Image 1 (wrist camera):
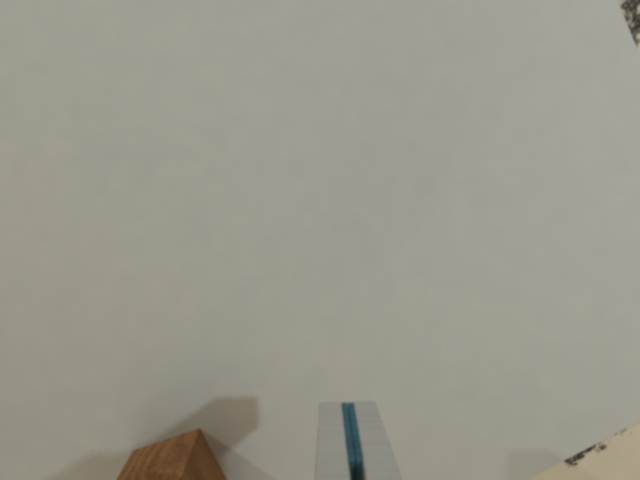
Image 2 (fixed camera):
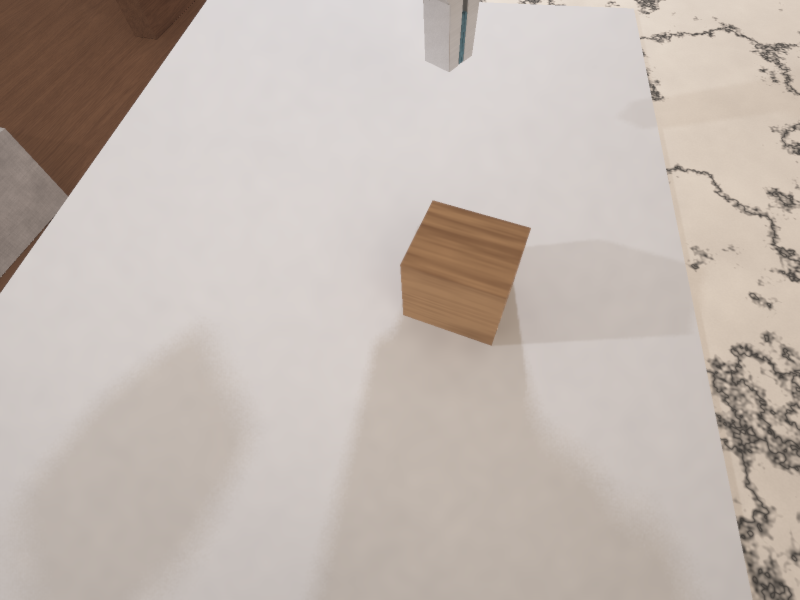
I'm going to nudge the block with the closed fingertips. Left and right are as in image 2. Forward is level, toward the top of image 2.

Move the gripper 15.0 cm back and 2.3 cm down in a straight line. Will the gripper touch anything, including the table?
Yes
